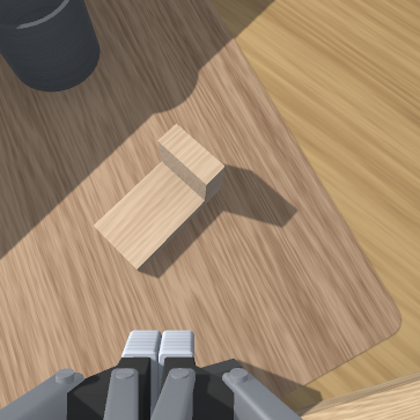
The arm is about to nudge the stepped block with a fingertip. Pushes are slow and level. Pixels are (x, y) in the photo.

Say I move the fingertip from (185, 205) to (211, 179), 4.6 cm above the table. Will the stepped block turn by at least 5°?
Yes.
